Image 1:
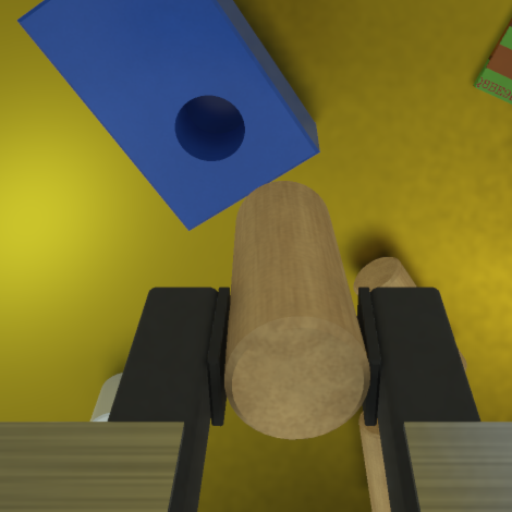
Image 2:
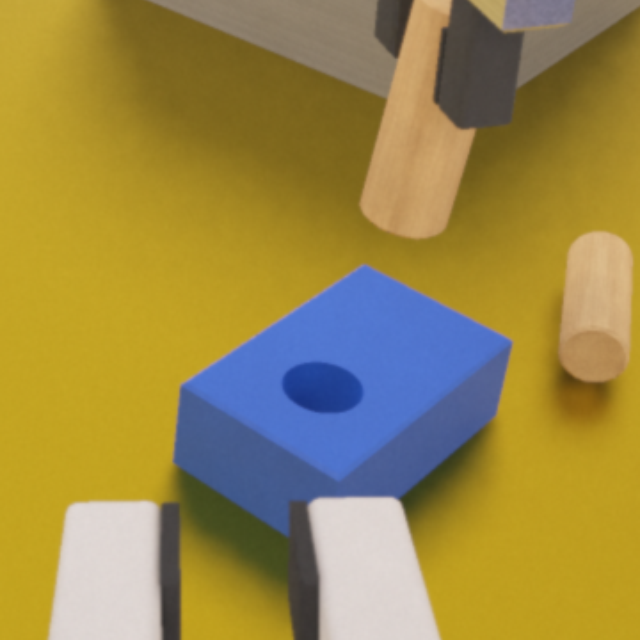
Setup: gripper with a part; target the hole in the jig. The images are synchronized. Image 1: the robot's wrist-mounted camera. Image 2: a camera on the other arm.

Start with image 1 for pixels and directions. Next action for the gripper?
Swing the part's tail end 5 deg to the far side, pivoting on its leading end. Shift the part 17.4 mm left and 4.8 mm to the far side. Then guide it straight in.
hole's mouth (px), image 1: (209, 129)
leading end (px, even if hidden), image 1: (283, 223)
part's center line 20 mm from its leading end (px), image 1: (288, 277)
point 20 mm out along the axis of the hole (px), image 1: (201, 159)
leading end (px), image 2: (402, 216)
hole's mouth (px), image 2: (322, 387)
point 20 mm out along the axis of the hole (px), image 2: (334, 310)
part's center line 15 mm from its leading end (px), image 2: (422, 147)
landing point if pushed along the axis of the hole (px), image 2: (362, 441)
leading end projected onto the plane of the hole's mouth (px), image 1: (282, 120)

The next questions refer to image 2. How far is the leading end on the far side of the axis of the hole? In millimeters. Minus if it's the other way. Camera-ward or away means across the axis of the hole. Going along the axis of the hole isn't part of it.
-15.1

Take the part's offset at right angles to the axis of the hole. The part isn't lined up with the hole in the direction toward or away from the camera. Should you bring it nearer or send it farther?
Farther
